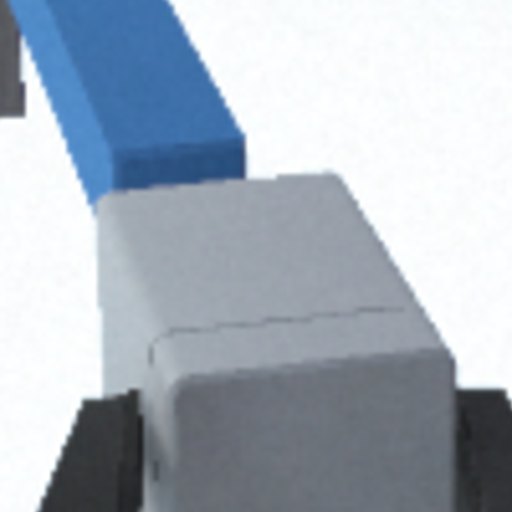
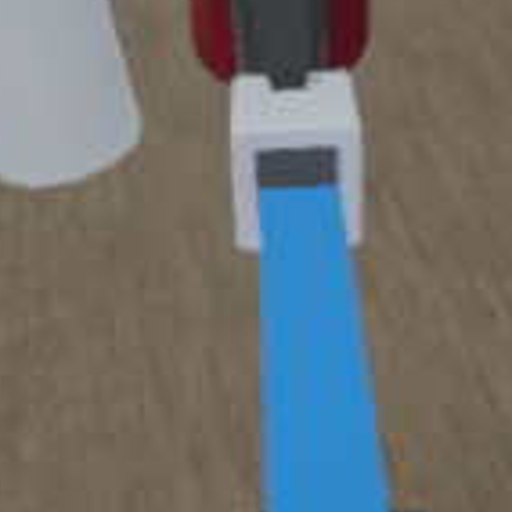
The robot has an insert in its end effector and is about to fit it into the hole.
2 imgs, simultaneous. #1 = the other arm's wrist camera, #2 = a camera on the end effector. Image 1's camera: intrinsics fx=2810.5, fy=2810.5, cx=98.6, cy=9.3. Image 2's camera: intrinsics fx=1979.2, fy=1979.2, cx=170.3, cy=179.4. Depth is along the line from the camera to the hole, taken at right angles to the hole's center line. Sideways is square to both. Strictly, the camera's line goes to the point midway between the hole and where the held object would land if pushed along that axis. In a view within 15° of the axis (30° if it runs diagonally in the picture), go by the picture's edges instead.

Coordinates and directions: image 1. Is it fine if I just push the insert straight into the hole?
Yes. It's lined up and straight, so guide it straight in.
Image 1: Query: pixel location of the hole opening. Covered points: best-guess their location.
(222, 295)
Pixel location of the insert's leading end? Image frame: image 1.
(182, 211)
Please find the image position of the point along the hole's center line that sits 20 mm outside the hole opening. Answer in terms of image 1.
(161, 165)
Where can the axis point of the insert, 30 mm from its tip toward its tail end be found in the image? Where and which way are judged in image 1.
(106, 48)
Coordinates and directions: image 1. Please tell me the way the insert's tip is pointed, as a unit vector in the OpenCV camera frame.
[0.15, 0.32, -0.93]
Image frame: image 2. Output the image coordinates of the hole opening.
(298, 188)
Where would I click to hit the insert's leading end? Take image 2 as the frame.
(301, 224)
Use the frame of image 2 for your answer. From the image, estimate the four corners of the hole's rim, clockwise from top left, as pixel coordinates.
(253, 149), (339, 145), (343, 226), (257, 231)
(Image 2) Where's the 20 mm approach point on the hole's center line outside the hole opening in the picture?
(303, 247)
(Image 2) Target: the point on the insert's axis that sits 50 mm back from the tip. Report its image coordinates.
(317, 419)
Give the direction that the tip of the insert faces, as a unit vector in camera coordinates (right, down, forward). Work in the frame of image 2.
[0.04, -0.30, 0.95]
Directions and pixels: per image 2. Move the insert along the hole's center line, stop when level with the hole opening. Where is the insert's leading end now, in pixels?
(298, 188)
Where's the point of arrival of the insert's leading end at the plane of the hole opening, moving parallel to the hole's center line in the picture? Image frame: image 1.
(222, 295)
